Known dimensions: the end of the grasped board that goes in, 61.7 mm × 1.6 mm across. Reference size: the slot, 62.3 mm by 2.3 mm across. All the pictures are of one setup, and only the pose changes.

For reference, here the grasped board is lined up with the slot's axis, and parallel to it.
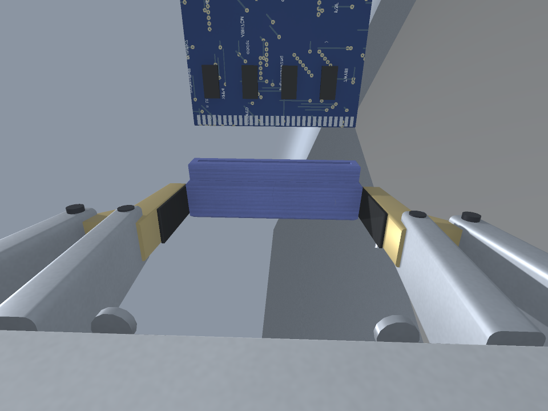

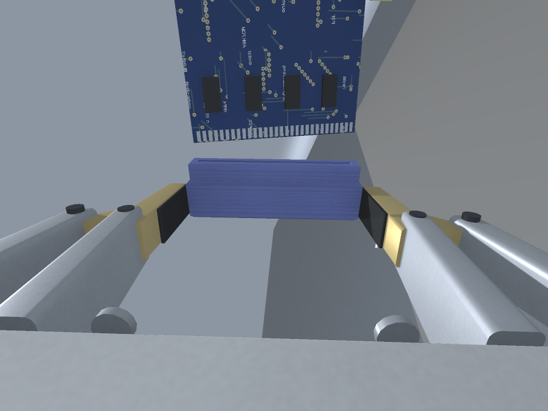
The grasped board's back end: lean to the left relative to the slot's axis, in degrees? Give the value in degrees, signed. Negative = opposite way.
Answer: 2
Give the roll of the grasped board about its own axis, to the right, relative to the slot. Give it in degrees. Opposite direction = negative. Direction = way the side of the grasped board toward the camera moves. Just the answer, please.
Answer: 15
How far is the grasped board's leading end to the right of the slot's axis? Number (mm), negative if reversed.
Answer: 1
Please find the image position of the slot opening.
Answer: (274, 161)
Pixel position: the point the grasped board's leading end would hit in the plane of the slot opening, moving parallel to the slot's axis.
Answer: (277, 165)
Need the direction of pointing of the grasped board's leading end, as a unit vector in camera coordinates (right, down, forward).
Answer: [0.03, 0.92, 0.39]

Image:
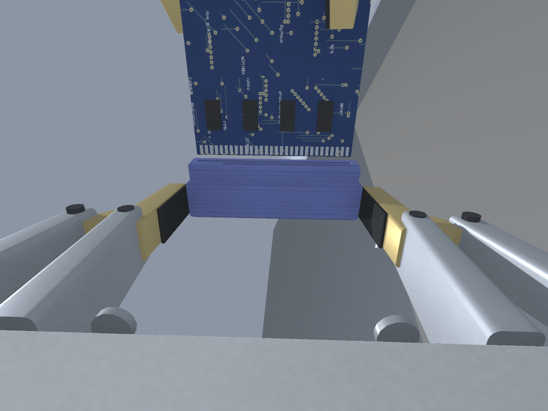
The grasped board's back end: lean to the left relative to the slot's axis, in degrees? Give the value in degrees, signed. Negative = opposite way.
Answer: 0
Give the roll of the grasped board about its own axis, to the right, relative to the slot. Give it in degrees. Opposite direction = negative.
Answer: 0
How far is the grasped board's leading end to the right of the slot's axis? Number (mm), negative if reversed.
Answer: 0
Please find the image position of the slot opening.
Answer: (274, 161)
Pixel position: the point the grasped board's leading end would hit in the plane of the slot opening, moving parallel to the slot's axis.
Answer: (273, 161)
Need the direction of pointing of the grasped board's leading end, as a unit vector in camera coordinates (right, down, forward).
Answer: [-0.01, 0.90, 0.44]

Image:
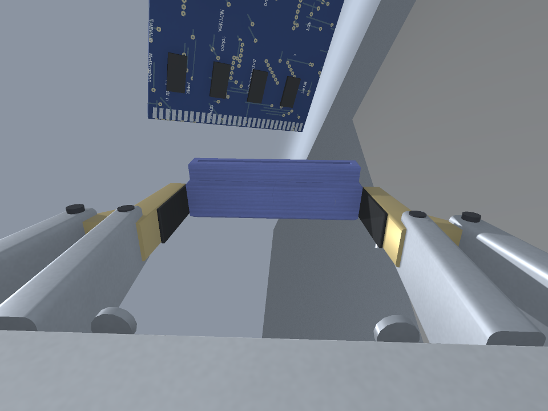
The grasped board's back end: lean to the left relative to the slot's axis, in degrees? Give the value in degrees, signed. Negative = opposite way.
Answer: -13
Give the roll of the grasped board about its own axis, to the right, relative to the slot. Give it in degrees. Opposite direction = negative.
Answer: 28
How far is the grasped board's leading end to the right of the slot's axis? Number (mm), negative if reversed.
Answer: -15
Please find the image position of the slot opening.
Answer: (274, 161)
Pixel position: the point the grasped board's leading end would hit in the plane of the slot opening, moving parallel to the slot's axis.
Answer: (237, 161)
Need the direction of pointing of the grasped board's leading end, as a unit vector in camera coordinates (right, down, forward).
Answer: [-0.25, 0.81, 0.53]

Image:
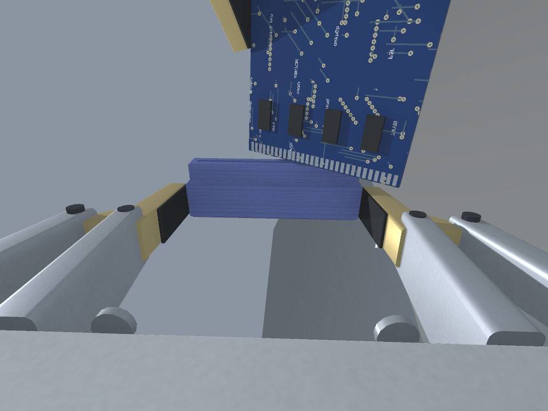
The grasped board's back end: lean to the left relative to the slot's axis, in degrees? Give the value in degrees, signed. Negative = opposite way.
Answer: -3
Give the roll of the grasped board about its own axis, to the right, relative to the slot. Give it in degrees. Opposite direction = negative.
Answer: -33
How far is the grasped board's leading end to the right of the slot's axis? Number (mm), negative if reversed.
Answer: 16
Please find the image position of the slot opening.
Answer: (274, 161)
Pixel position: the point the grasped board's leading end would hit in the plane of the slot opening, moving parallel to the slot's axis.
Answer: (313, 169)
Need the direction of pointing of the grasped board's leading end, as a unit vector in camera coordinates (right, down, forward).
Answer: [-0.06, 0.90, 0.44]
